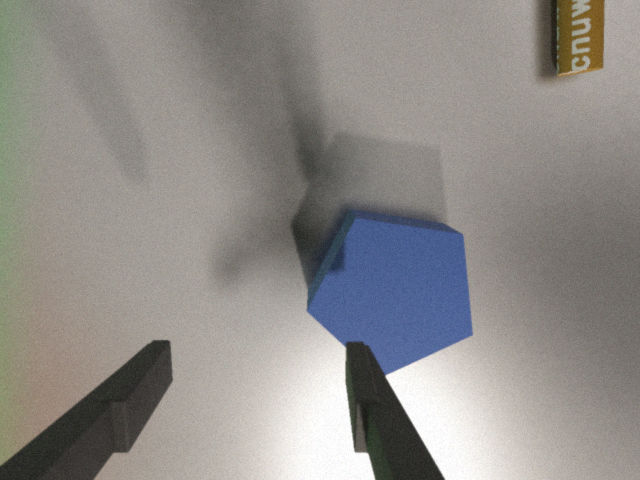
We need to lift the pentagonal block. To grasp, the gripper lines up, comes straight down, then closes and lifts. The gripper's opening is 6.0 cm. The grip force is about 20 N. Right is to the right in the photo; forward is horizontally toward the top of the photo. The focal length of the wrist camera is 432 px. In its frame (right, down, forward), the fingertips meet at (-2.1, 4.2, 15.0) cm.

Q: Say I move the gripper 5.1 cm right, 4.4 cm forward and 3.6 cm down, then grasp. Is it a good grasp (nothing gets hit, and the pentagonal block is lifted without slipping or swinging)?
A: Yes.

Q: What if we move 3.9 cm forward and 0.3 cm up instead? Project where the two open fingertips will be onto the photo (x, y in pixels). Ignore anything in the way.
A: (161, 253) and (347, 254)

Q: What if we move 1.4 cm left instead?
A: (130, 361) and (304, 362)

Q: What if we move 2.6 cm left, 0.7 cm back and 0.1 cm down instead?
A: (100, 378) and (270, 379)
